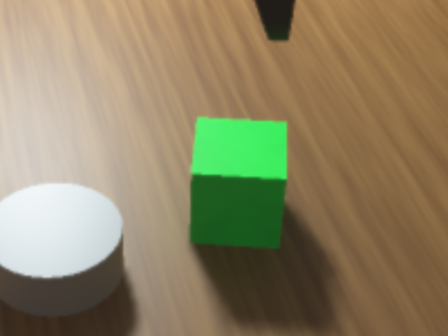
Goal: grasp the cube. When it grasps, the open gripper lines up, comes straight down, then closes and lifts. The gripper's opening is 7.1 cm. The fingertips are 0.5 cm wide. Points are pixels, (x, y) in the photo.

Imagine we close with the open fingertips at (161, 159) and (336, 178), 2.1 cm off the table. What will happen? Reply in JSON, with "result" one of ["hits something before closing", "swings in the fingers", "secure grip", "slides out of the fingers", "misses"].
{"result": "secure grip"}
